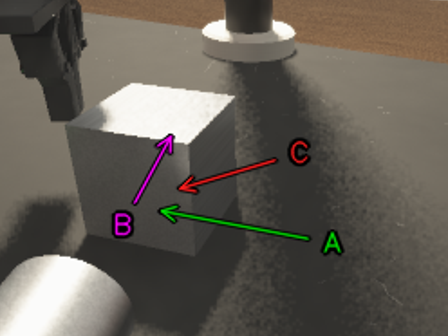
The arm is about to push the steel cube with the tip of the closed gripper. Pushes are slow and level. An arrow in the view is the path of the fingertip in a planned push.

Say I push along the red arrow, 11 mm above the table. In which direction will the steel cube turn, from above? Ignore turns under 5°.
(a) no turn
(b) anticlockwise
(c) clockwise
c
